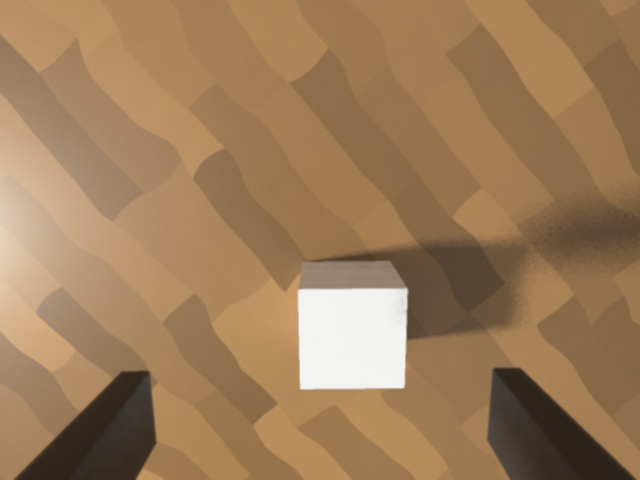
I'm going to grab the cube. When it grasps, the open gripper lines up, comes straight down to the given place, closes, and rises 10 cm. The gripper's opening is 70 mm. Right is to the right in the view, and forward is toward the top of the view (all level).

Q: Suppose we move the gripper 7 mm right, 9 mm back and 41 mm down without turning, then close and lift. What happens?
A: The fingers miss it, and close on air.

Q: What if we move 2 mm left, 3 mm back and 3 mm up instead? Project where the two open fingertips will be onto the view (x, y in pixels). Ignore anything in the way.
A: (136, 428) and (482, 425)

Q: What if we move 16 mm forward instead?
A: (147, 337) and (496, 333)

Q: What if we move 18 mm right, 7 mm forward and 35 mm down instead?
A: (259, 312) and (506, 310)

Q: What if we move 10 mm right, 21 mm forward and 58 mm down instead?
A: (244, 248) and (456, 246)
